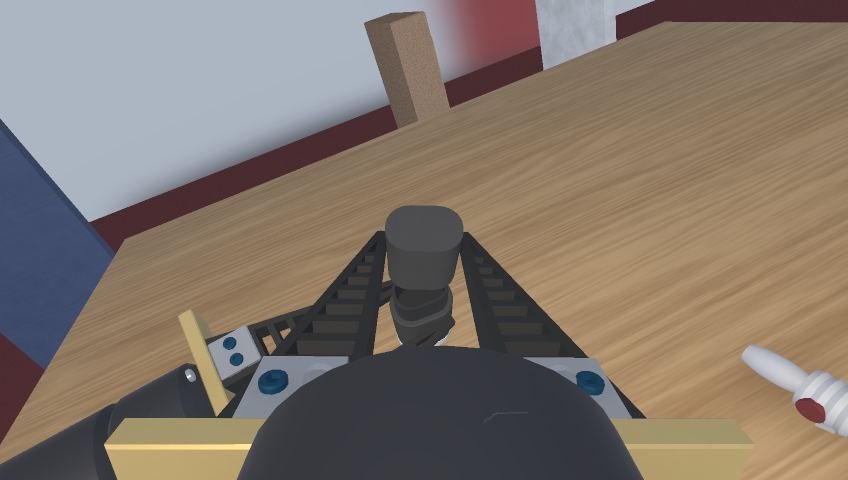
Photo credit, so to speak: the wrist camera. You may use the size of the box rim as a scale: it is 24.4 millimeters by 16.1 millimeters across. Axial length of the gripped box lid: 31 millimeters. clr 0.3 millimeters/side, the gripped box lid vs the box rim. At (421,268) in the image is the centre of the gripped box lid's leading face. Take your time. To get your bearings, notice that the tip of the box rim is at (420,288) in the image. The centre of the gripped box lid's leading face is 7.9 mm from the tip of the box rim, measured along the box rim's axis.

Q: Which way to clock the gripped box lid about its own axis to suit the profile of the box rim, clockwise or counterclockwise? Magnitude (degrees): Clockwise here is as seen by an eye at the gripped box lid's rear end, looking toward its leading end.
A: Counterclockwise, 21°
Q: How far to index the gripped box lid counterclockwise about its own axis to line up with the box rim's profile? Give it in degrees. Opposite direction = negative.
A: +21
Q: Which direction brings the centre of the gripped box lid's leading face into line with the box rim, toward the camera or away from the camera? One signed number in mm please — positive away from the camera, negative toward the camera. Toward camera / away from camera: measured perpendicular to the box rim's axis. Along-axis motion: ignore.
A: -5.1
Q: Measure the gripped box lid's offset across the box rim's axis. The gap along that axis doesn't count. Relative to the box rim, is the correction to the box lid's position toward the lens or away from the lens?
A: Toward the lens
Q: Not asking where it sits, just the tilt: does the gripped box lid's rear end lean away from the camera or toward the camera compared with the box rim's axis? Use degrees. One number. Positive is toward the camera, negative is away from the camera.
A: -2
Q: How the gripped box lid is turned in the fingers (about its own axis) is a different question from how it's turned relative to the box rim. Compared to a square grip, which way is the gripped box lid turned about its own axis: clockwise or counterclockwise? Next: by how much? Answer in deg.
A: 0°
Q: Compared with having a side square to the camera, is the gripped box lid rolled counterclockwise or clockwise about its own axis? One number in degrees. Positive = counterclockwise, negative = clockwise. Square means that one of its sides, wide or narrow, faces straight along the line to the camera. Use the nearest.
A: +4
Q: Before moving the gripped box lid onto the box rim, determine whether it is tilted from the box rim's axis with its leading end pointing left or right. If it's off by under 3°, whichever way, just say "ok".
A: Left
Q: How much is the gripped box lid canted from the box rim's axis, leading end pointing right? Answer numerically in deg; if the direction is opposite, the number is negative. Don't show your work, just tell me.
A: -4
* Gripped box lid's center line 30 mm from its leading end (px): (424,229)
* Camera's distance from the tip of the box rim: 17.7 cm
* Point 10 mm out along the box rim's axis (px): (419,278)
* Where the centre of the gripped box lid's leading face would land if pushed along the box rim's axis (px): (422,276)
